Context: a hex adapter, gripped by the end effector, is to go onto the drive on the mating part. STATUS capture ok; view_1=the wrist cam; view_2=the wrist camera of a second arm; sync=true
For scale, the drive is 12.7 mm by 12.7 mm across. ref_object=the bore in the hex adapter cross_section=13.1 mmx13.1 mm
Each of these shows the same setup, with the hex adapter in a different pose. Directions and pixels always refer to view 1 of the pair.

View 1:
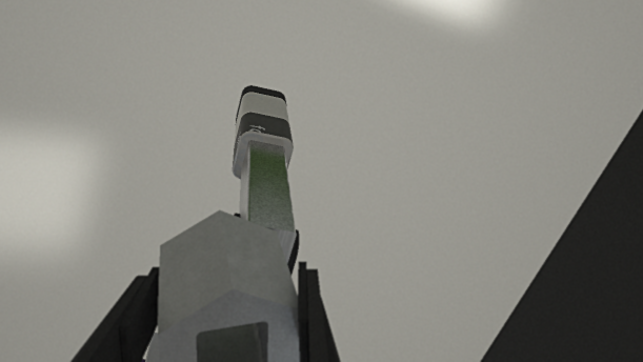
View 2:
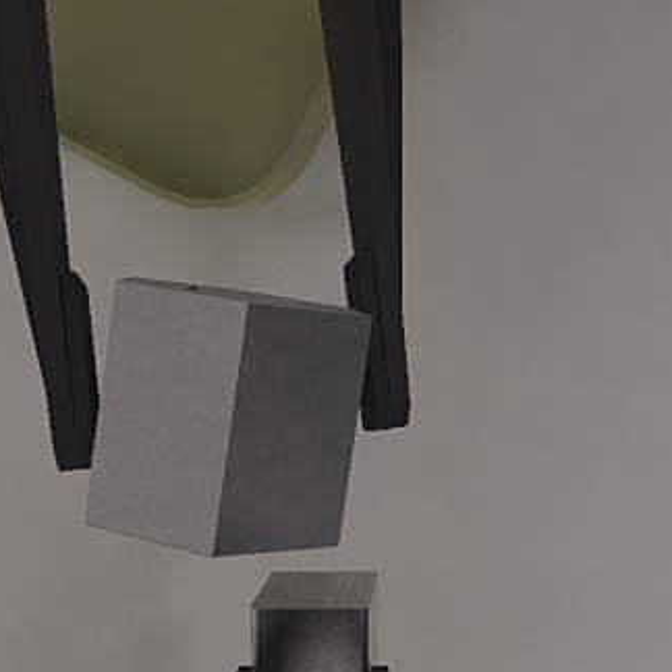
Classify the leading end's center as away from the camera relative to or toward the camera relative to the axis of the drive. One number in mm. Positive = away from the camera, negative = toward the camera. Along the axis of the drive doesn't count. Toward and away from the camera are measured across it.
-2
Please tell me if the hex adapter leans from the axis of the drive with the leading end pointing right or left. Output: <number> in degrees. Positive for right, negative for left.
-9
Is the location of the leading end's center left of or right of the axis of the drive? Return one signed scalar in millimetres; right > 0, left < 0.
-11
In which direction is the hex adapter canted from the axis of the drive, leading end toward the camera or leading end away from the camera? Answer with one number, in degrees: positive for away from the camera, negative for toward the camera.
0
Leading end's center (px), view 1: [220, 264]
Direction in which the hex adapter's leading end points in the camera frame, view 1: [-0.26, -0.35, 0.90]

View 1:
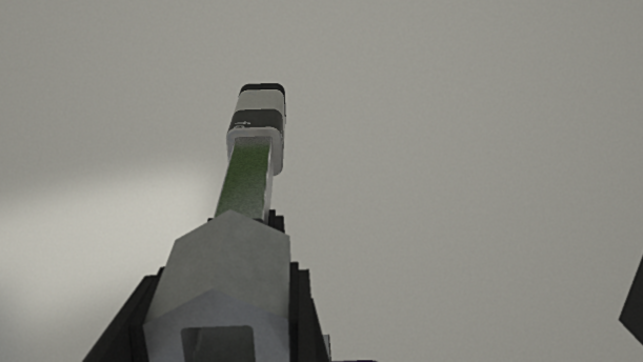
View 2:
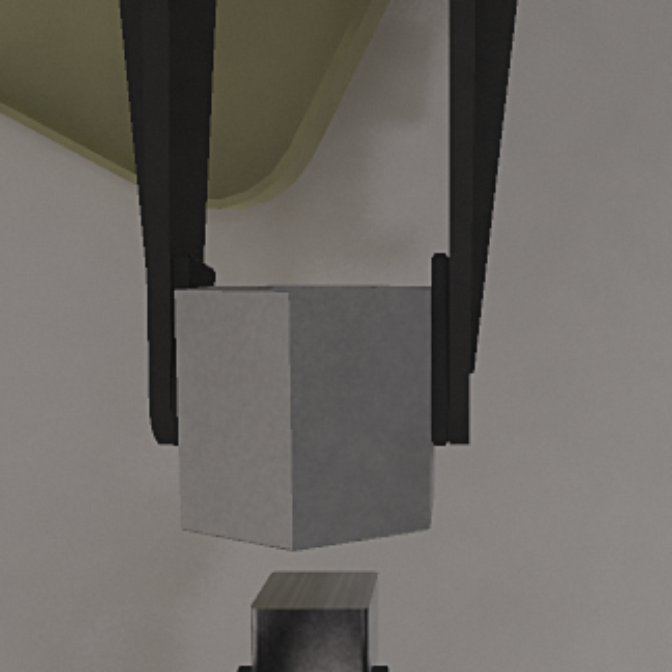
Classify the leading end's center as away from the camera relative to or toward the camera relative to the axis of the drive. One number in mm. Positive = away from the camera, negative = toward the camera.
0
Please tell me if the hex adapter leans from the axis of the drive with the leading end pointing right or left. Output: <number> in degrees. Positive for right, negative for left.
0
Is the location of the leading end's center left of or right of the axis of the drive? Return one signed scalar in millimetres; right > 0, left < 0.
0
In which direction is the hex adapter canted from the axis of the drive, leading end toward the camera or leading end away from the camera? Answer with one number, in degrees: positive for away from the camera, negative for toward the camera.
0
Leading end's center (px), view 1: [235, 264]
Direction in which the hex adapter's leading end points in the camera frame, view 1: [-0.02, -0.33, 0.94]

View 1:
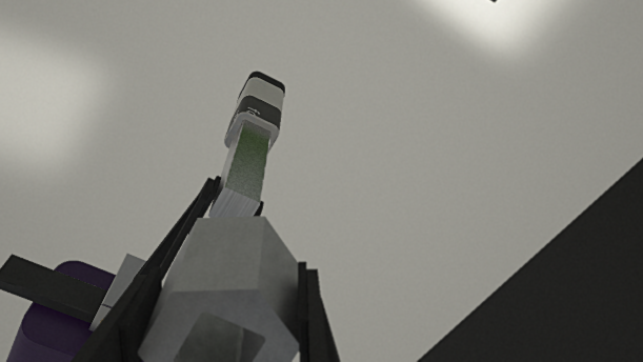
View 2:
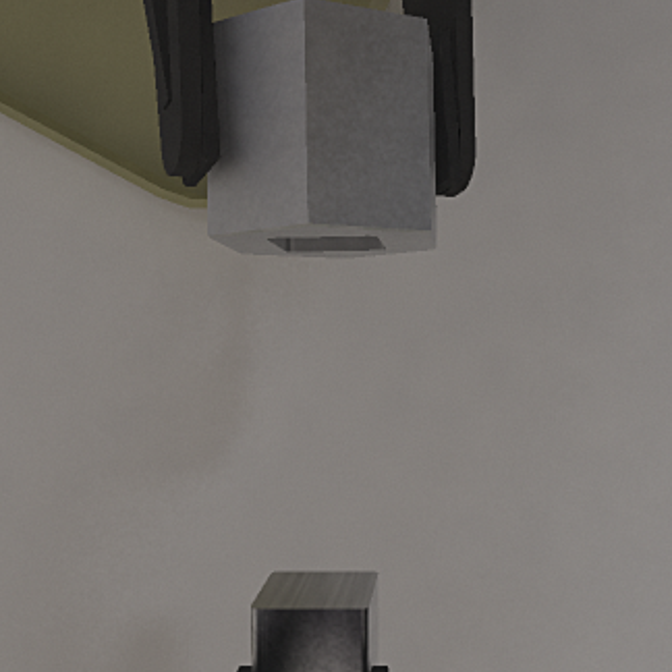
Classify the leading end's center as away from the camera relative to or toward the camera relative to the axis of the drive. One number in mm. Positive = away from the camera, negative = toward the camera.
-14
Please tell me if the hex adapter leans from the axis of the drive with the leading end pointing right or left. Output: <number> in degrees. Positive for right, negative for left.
-1
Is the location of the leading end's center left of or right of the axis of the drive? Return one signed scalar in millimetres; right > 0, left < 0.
3
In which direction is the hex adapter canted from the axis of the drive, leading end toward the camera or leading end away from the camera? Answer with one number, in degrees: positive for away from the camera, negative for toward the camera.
7
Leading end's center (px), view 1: [234, 265]
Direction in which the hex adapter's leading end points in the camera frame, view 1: [-0.03, -0.28, 0.96]

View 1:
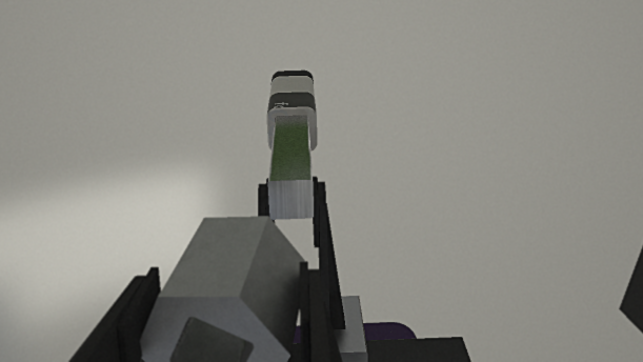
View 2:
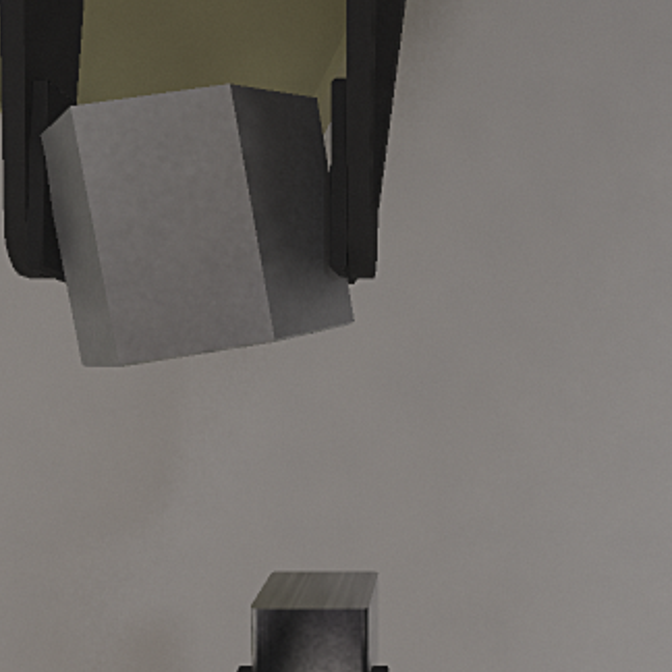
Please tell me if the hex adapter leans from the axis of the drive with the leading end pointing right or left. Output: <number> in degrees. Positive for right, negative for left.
9
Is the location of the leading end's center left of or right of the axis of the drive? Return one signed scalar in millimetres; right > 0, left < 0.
-10
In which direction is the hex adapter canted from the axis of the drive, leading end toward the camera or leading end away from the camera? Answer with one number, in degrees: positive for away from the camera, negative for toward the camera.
-1
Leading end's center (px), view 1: [245, 264]
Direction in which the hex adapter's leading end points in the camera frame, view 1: [0.13, -0.33, 0.93]

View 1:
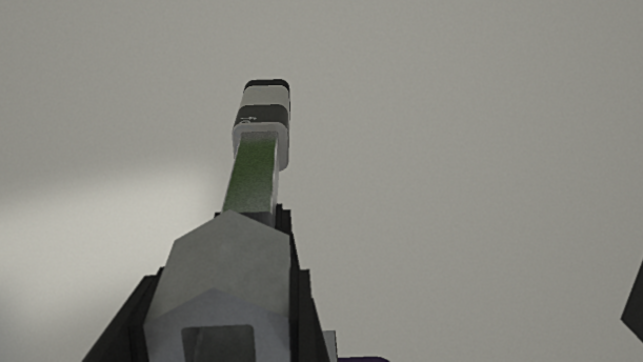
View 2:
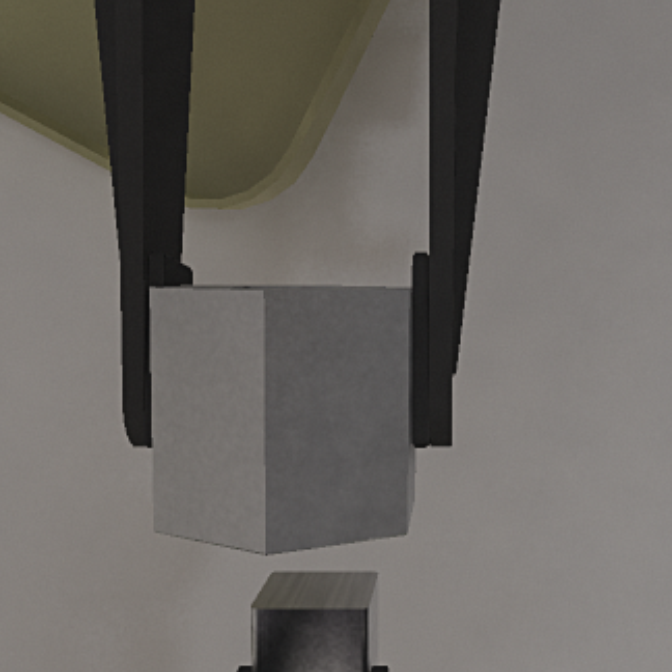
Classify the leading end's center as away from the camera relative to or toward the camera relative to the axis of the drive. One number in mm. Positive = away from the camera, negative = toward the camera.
2
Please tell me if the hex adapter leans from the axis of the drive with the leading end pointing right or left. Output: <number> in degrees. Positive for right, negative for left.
-1
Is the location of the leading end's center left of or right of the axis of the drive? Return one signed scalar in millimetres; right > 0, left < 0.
-2
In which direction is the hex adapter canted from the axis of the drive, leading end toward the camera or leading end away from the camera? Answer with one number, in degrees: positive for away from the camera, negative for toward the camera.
0
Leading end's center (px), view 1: [234, 264]
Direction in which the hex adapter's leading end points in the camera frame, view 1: [-0.04, -0.33, 0.94]
